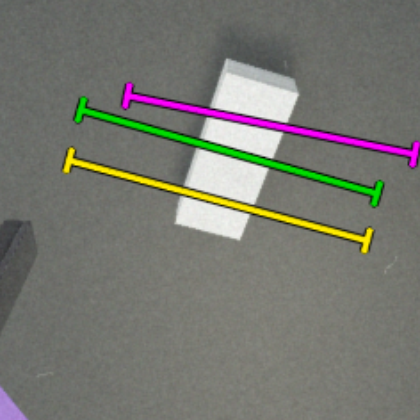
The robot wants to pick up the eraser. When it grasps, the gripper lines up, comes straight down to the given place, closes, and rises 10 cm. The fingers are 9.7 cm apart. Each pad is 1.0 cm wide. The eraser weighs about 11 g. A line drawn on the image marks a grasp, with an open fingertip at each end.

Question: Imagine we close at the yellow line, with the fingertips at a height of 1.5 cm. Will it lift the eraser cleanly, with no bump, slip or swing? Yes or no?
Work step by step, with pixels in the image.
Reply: Open fingertips: [69, 160] and [367, 240]
Way in: clear.
Between the pads: nothing. They close 0.3 cm short of it.
Answer: No
